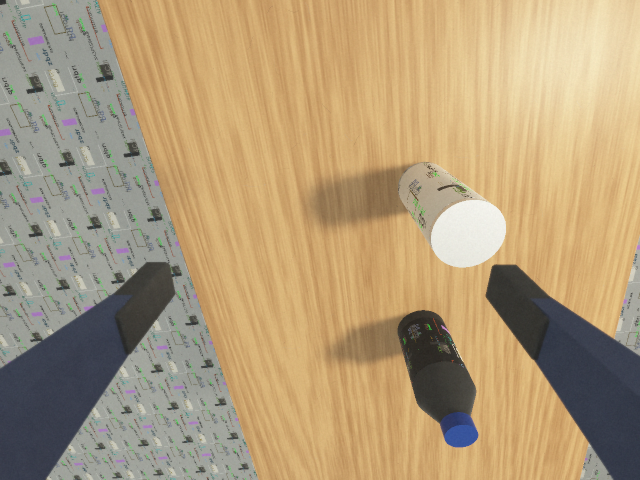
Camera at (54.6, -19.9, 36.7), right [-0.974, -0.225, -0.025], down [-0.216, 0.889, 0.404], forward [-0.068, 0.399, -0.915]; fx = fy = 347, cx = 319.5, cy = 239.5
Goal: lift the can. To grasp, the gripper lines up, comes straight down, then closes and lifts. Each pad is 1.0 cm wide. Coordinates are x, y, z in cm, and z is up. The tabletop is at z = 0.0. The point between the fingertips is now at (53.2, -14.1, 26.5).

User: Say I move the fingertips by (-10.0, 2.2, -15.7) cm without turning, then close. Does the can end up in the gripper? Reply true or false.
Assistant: true
